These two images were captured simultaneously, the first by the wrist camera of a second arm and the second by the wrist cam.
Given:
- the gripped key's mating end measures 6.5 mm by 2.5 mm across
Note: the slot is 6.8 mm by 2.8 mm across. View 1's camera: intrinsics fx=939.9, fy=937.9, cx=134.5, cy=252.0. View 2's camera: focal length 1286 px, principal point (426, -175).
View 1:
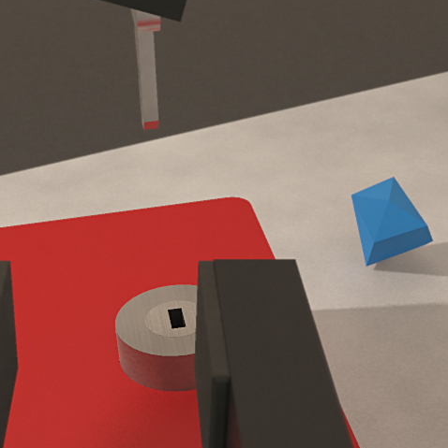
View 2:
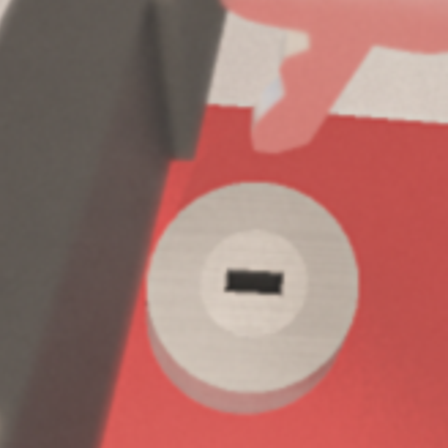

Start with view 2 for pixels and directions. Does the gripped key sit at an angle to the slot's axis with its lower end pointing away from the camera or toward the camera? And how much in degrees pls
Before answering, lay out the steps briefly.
If it were straight, the gripped key would be seen about 26° from end-on
It's seen about 29° from end-on
Its rear end leans 29 - 26 = 3° away from the camera, so its lower end points toward the camera
Answer: Toward, 3°

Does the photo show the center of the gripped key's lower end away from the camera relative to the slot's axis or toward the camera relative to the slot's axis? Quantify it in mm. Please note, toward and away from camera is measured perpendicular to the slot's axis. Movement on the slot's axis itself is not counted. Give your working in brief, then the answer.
View 2: lower end at (265, 139), slot at (254, 282)
View 1: lower end at (150, 125), slot at (176, 318)
Let g be the gap along the axis, d the offset away from view 2's camera, and s the offset to the right in view 2
s ≈ -1.8 mm
In view 2 it looks 12.3 mm out along the axis: 0.34 g + 0.94 d + 0.02 s = 12.3
In view 1 it looks 34.3 mm out along the axis: 0.82 g - 0.02 d - 0.57 s = 34.3
Solving: g = 40.5 mm, d = -1.5 mm
Answer: Toward, 1.5 mm

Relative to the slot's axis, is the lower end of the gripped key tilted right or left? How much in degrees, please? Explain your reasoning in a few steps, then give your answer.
Lower end at (265, 139)
20 mm back along its center line: (331, 32)
If it were straight, that would be at (285, 29)
The difference has a component of 45.0 px right
At about 12.45 px/mm, that's 45.0 / 12.45 = 3.6 mm
Its rear end leans asin(3.6 / 20) = 10° that way, so its lower end points left
Answer: Left, 10°

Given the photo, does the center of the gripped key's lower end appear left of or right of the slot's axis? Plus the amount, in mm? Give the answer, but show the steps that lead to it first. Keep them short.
Lower end at (265, 139), slot at (254, 282)
Gap along the axis ≈ 40.5 mm
Pushed straight in, it lands at (236, 293)
Its miss has a component of 15.1 px left
Scale that way ≈ 8.62 px/mm
Offset = 15.1 / 8.62 = 1.8 mm
Answer: Left, 1.8 mm
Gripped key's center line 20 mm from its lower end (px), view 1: (143, 22)
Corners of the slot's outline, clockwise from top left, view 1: (167, 309), (181, 308), (186, 327), (171, 329)
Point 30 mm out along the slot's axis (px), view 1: (164, 182)
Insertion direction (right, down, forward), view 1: [0.10, 0.86, 0.51]
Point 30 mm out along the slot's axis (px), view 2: (277, 174)
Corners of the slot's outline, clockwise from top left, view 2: (226, 268), (284, 272), (282, 296), (224, 292)
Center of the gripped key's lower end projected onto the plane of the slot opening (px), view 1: (168, 313)
